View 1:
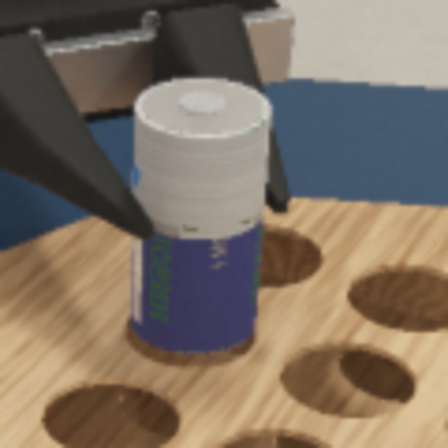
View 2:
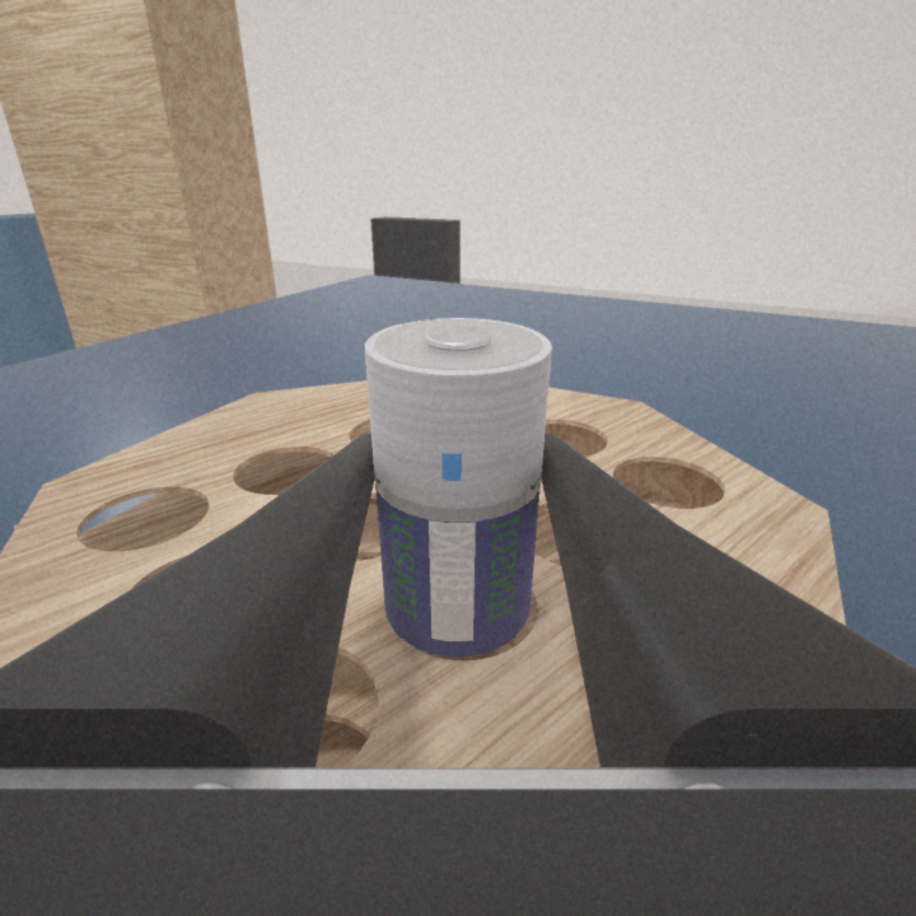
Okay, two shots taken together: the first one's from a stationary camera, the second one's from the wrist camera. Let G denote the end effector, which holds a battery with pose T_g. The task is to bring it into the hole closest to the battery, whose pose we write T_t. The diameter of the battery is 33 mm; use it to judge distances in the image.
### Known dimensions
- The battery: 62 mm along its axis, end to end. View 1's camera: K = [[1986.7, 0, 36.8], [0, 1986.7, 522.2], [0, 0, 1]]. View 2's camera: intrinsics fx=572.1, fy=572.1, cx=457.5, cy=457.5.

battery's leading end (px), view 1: (192, 321)
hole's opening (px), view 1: (190, 331)
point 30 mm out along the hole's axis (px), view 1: (196, 231)
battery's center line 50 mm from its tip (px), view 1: (200, 147)
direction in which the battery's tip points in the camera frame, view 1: [0.01, 0.80, 0.60]
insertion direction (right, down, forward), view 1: [0.00, 0.78, 0.62]
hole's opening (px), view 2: (463, 603)
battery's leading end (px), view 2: (457, 601)
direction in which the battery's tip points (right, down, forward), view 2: [0.00, 0.88, 0.48]
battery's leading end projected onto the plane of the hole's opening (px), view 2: (457, 608)
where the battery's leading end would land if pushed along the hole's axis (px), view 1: (192, 327)
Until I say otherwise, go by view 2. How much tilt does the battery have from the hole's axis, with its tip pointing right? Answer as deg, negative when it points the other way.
0
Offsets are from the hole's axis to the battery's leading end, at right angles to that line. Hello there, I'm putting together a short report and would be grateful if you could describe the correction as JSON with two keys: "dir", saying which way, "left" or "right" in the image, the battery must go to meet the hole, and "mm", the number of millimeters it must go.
{"dir": "right", "mm": 1.3}
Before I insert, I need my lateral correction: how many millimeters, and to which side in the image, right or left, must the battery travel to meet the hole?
1.3 mm, right
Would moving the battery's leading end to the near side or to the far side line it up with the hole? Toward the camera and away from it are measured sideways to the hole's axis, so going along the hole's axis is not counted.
far side
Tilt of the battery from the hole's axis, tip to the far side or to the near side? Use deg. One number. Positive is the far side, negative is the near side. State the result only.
1
